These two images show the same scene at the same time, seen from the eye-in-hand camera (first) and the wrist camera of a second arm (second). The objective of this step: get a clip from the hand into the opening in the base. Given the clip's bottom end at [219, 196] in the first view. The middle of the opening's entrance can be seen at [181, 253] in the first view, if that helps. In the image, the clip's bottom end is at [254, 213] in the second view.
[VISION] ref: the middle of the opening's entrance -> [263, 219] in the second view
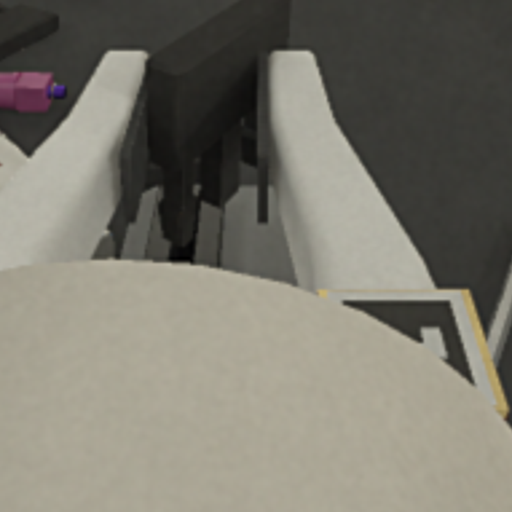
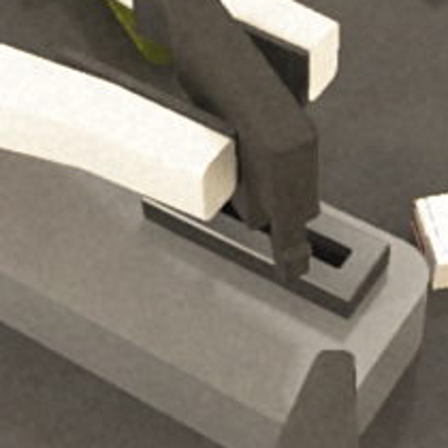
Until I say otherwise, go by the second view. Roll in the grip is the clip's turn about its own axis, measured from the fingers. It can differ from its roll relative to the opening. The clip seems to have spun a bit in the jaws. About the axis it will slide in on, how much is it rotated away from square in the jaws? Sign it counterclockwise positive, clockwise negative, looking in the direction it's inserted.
-29.8°
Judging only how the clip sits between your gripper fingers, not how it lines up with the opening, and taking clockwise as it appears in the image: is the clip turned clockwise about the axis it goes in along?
Yes
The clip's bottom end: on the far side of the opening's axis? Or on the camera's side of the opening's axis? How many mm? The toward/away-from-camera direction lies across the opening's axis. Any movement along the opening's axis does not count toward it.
8.1 mm to the camera's side
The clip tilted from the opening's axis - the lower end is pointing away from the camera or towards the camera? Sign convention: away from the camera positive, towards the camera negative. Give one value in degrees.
0.9
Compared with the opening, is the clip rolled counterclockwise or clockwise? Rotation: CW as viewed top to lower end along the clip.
Clockwise
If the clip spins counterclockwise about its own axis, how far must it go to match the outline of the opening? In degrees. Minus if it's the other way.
29.8
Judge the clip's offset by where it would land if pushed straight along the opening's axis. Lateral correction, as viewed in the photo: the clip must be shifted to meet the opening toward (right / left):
Right
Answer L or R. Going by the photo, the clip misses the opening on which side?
L
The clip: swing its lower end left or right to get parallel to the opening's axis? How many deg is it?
1.9° left
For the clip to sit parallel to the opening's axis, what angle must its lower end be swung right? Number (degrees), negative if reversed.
-1.9
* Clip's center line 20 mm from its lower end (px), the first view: [222, 114]
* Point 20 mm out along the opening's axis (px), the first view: [179, 173]
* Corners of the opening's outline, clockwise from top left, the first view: [177, 198], [201, 198], [187, 321], [157, 320]
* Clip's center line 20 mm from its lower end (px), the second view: [246, 141]
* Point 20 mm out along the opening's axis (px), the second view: [260, 150]
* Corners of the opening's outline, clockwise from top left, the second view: [192, 172], [354, 250], [339, 270], [176, 190]
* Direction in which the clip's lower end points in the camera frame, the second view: [0.04, 0.61, 0.79]
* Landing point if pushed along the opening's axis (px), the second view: [256, 253]
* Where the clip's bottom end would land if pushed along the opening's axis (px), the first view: [219, 243]
